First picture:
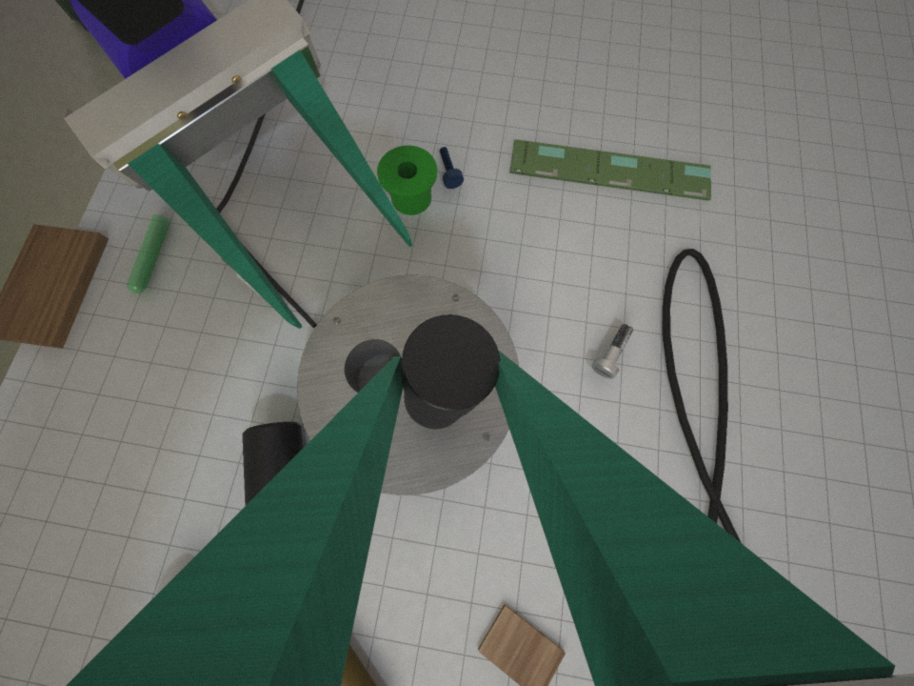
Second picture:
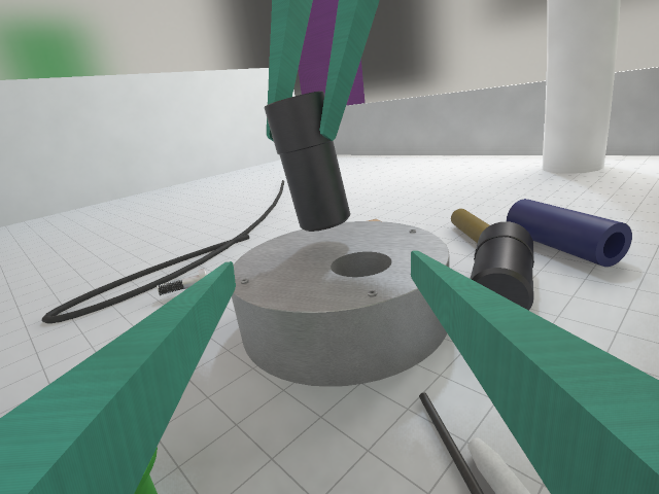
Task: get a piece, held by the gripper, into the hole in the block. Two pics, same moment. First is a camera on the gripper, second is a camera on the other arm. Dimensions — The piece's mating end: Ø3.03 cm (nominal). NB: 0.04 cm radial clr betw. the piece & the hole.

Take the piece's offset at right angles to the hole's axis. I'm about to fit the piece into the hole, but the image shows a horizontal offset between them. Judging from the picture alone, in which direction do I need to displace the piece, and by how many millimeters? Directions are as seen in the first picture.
Left, 33.4 mm.
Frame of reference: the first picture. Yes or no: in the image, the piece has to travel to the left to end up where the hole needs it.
Yes
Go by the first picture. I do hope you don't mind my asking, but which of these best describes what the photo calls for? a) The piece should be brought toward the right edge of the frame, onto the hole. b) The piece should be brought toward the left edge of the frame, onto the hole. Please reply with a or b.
b
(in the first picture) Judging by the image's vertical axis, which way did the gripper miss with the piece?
Down
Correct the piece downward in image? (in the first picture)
No
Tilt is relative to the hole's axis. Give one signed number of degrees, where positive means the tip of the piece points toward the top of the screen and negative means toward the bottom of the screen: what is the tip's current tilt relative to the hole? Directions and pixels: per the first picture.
-2.0
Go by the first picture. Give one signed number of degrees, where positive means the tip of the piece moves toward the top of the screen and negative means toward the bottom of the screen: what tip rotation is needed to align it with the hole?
2.0
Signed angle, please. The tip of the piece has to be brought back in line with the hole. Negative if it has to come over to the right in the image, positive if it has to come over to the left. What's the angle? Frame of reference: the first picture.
-6.9°
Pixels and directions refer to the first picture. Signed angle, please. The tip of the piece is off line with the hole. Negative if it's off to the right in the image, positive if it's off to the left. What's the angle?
6.9°
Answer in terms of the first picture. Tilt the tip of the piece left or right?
Right
